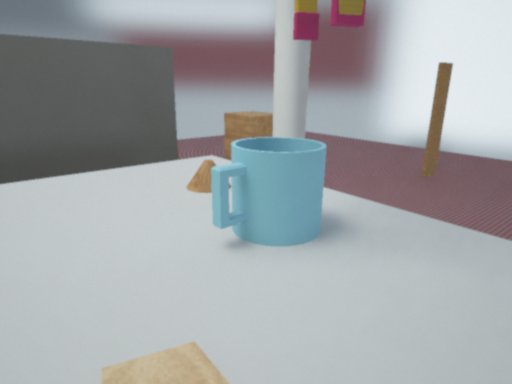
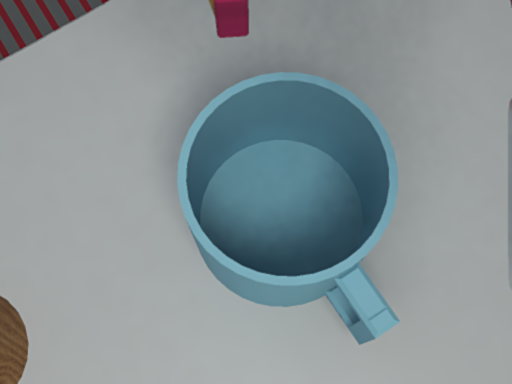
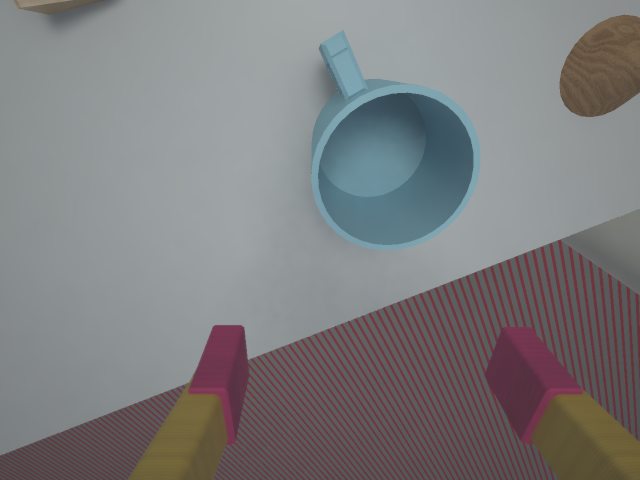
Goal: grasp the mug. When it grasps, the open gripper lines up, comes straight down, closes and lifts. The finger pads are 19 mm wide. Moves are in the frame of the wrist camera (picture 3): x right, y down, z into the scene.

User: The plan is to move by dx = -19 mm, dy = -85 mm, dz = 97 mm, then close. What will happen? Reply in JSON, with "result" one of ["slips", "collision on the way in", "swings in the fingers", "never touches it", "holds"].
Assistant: {"result": "holds"}
